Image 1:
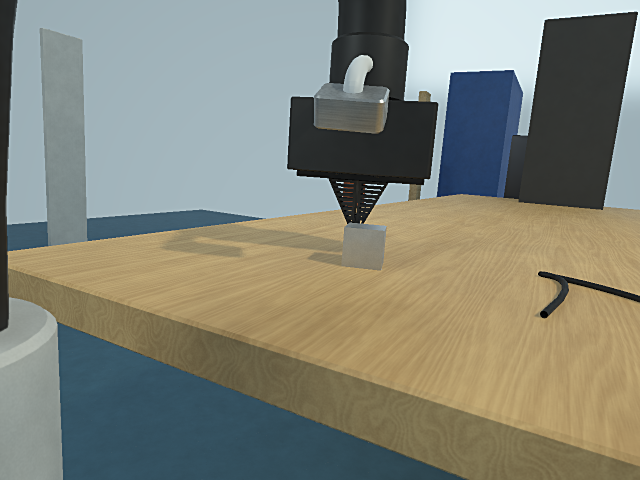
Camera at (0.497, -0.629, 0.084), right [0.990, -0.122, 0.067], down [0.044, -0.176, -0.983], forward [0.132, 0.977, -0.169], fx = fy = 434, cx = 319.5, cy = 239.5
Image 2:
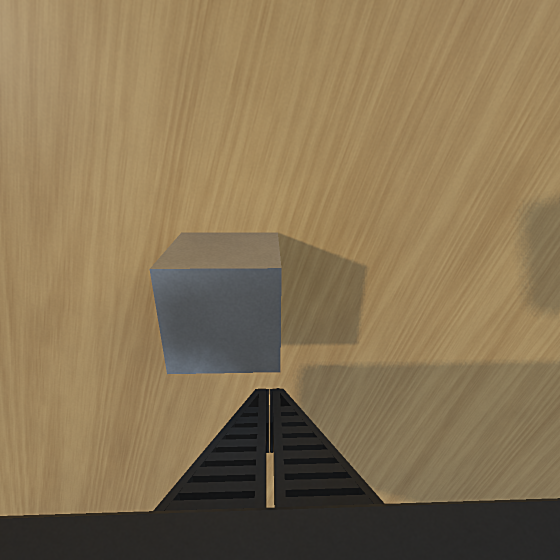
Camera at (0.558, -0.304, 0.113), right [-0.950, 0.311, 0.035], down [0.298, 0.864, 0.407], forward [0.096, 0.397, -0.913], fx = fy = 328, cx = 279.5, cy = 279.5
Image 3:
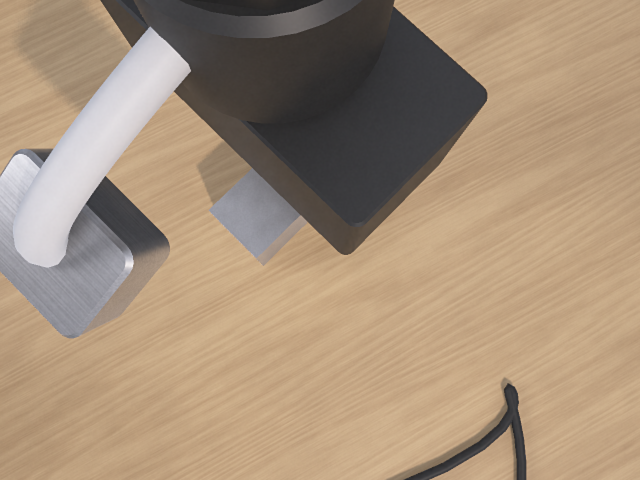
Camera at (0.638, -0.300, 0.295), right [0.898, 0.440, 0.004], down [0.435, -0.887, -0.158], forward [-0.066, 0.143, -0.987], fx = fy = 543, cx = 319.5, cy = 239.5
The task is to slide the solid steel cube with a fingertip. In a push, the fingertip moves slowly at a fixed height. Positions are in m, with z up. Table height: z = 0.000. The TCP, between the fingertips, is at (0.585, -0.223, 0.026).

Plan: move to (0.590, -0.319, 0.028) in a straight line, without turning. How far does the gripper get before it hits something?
About 0.015 m
